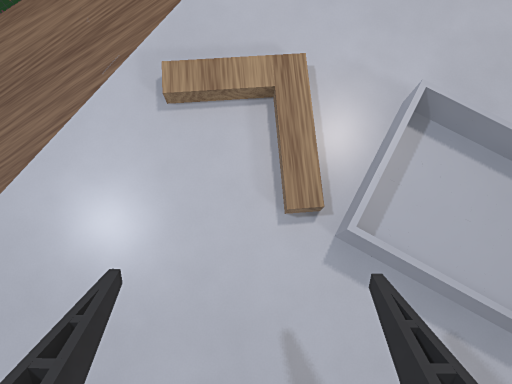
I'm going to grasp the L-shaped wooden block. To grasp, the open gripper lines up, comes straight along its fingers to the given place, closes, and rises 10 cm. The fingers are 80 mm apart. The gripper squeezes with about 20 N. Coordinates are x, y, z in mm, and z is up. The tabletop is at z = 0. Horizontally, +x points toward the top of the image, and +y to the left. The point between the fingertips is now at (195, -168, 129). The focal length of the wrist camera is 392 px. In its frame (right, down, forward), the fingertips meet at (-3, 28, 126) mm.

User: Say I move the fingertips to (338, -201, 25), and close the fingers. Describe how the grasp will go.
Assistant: The fingers miss it, and close on air.
